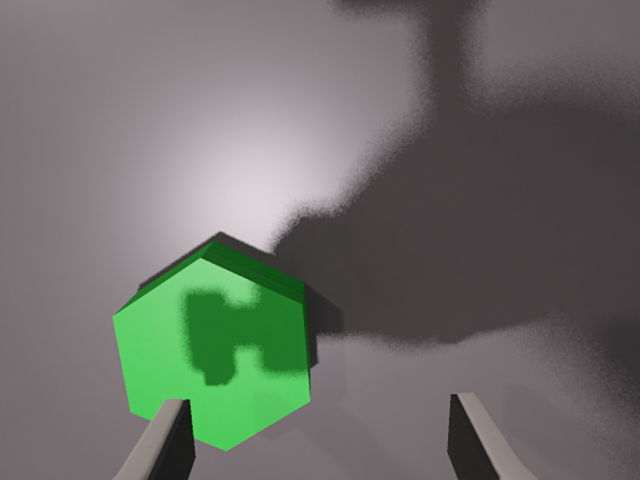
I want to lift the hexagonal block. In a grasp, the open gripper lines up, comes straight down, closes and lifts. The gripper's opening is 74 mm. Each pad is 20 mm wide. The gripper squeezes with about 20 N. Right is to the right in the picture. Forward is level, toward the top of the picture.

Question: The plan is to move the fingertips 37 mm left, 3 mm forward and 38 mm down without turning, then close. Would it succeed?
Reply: Yes.

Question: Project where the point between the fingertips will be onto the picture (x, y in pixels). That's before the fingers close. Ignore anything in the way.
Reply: (217, 354)

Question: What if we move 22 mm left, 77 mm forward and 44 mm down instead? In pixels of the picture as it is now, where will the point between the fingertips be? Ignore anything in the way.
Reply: (254, 145)

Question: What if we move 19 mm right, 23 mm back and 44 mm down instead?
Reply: (367, 403)

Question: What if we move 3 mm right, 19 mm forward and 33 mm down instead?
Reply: (327, 318)
